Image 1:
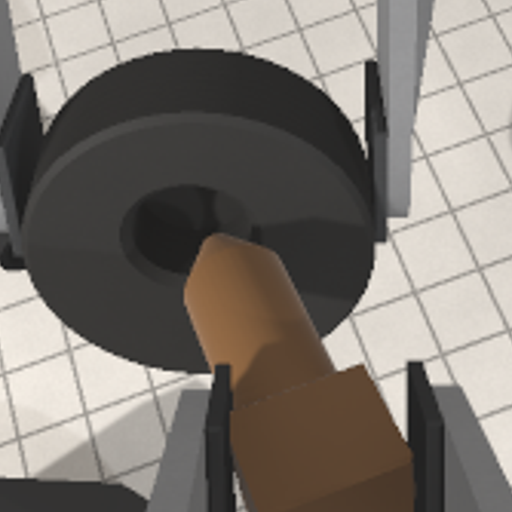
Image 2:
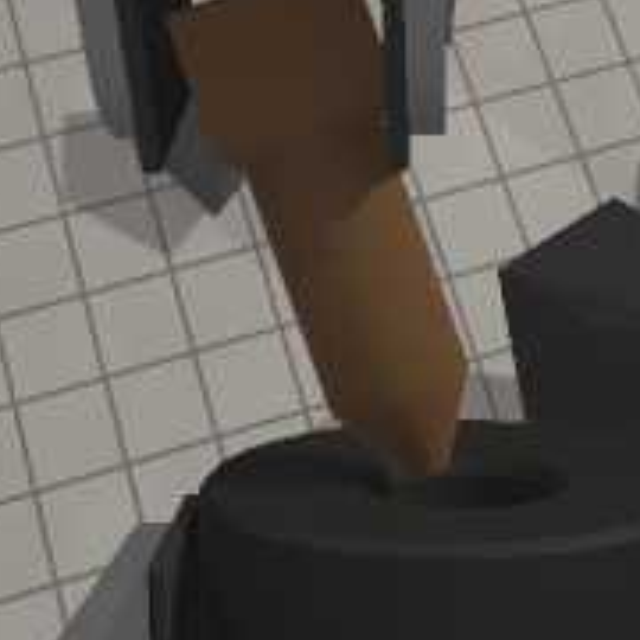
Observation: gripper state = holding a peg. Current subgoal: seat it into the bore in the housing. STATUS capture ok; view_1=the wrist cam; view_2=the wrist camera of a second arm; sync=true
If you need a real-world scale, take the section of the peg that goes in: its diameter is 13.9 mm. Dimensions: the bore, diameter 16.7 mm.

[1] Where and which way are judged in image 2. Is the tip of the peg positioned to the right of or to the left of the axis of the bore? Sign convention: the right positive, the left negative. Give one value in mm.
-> -3.4

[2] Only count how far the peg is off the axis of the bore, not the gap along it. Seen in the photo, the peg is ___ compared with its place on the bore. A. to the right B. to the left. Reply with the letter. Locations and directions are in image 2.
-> B

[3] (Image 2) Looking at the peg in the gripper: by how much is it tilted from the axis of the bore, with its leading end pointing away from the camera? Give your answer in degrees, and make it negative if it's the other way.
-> -2

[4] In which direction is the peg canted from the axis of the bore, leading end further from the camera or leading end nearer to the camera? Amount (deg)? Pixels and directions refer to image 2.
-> Nearer, 2 degrees
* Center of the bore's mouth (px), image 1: (191, 239)
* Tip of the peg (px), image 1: (215, 243)
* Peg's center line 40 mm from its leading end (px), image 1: (321, 478)
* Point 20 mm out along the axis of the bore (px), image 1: (182, 348)
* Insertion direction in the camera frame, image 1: [0.00, -0.61, 0.79]
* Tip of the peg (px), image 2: (429, 471)
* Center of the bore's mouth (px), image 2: (465, 480)
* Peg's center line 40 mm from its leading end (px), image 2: (286, 70)
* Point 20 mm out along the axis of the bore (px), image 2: (464, 269)
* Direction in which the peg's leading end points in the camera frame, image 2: [0.33, 0.94, 0.04]
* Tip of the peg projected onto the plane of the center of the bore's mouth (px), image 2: (429, 479)
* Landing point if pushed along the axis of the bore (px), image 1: (216, 240)
